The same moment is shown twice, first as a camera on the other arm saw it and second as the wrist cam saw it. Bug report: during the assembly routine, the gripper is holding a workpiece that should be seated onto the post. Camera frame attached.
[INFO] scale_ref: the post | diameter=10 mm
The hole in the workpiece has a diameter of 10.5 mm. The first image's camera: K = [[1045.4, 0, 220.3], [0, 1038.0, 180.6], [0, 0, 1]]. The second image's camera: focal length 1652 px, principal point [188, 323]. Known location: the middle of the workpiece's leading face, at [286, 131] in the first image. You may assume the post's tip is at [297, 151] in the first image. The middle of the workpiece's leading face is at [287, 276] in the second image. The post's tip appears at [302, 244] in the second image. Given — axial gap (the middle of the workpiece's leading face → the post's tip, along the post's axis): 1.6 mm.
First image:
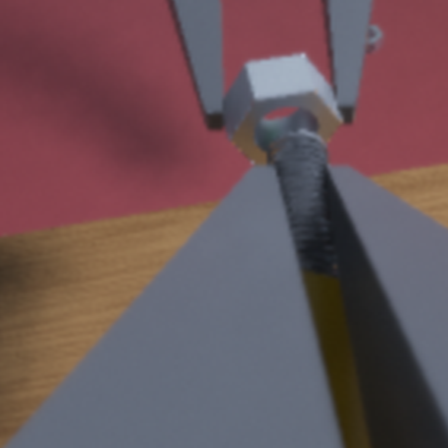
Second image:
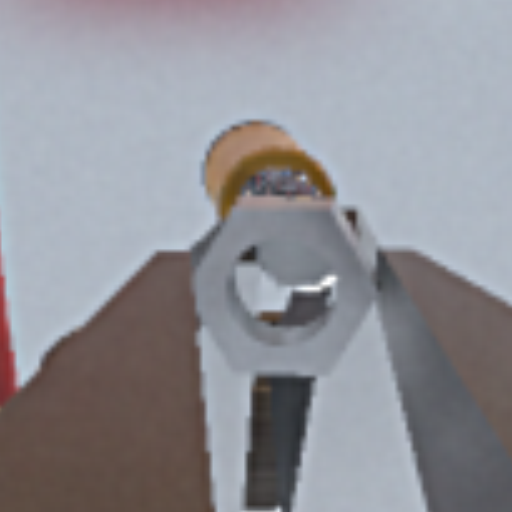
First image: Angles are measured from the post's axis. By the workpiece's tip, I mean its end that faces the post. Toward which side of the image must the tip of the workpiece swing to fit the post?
Left

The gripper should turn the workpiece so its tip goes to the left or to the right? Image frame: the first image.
So the tip goes to the left.

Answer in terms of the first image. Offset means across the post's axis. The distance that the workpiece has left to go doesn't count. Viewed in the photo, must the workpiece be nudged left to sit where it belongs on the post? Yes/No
No

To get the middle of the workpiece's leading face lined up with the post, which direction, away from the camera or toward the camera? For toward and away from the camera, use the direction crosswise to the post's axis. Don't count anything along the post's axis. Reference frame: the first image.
Away

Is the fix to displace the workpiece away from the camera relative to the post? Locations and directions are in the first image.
Yes
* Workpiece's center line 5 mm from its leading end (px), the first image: [279, 110]
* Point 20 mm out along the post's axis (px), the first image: [291, 70]
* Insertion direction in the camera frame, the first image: [0.00, 0.72, -0.69]
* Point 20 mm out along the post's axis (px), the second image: [325, 277]
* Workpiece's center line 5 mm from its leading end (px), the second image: [284, 285]
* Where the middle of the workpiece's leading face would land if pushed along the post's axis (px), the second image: [286, 273]
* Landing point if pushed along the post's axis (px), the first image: [286, 138]
